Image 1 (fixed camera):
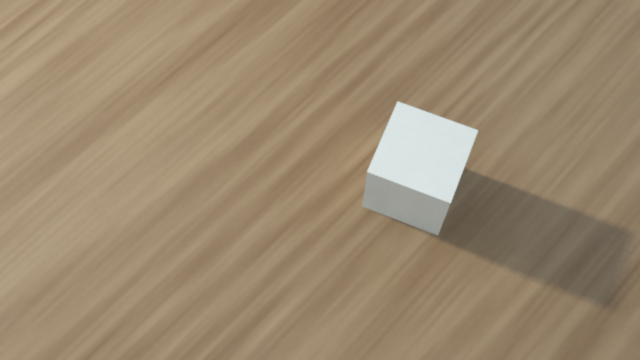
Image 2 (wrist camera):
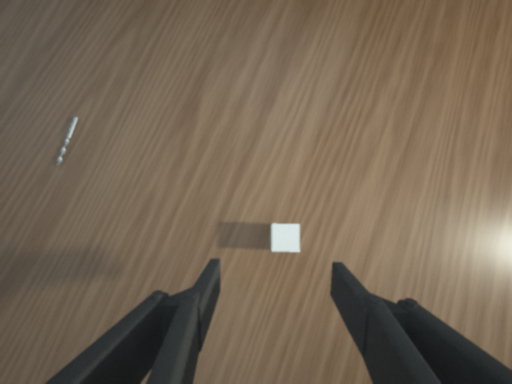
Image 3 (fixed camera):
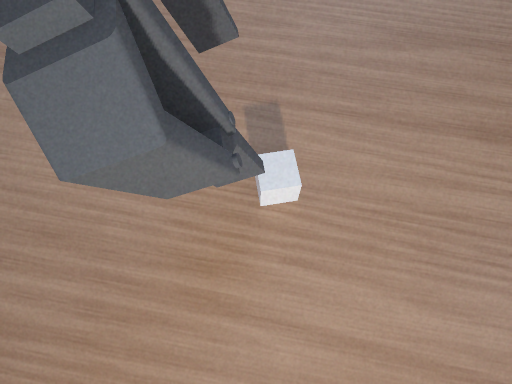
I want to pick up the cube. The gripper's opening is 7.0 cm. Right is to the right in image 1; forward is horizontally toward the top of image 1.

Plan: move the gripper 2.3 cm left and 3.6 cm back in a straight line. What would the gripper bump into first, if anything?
Nothing
